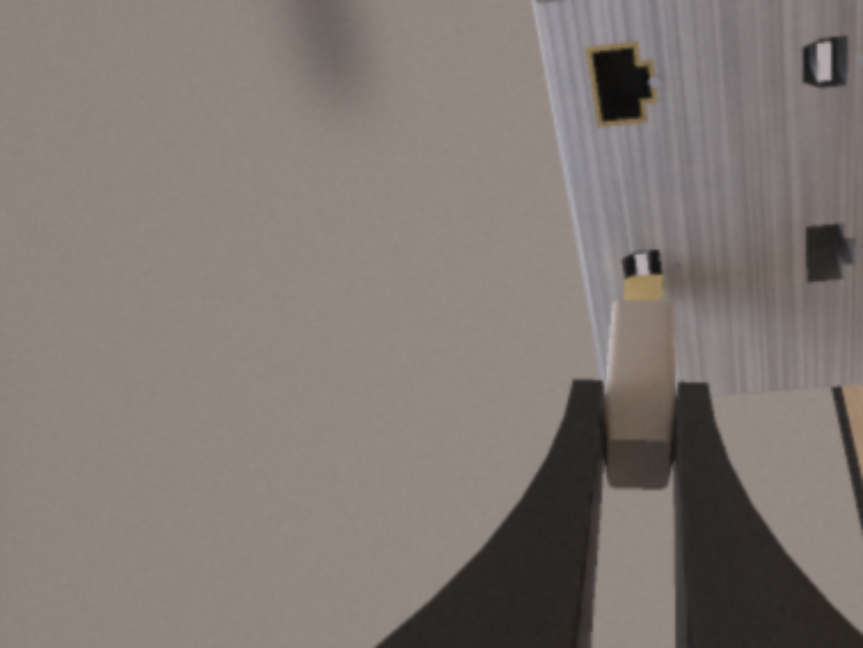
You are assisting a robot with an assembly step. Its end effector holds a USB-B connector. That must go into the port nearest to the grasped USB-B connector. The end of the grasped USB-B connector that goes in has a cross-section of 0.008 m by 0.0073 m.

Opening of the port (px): (642,270)
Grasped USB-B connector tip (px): (643,291)
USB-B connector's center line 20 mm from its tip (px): (641,352)
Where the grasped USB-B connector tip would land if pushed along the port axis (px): (644,281)
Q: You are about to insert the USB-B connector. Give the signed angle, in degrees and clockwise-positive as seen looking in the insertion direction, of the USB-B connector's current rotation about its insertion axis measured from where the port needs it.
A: +8°
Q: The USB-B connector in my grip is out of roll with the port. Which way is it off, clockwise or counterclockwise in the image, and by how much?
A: Clockwise, by 8°.
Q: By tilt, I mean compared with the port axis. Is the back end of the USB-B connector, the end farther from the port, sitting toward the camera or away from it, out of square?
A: Away from it
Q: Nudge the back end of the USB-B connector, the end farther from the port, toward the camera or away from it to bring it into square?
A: Toward the camera
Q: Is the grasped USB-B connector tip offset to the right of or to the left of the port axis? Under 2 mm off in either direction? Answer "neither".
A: neither
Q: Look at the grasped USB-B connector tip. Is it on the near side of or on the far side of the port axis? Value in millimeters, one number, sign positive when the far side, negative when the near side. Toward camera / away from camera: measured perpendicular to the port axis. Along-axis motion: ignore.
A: 2.5
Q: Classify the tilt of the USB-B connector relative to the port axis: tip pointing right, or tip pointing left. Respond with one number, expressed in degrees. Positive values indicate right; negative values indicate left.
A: -1
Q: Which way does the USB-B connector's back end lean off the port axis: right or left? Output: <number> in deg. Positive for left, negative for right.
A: -1
